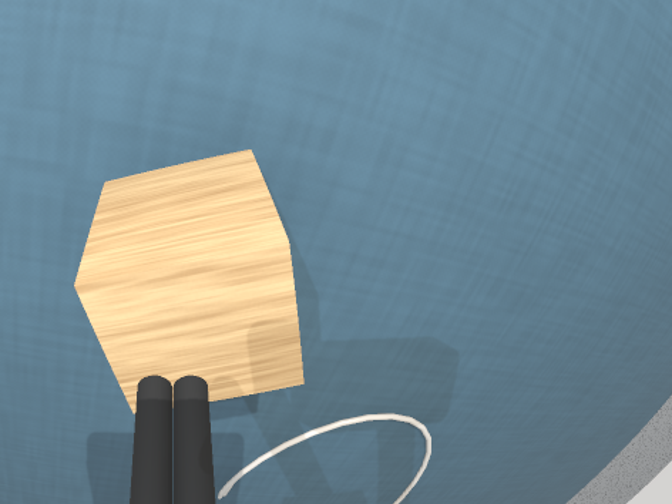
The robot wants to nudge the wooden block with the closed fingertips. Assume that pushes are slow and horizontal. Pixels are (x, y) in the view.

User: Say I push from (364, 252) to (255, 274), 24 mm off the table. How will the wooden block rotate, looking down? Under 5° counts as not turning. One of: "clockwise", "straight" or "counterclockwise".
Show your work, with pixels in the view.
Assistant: In the view, it goes mostly left.
The center of mass is at (196, 274). Projected to the push's height, it's at (195, 265).
The push's line passes below the center of mass.
Pushing left, below the center of mass, turns it clockwise.
Answer: clockwise
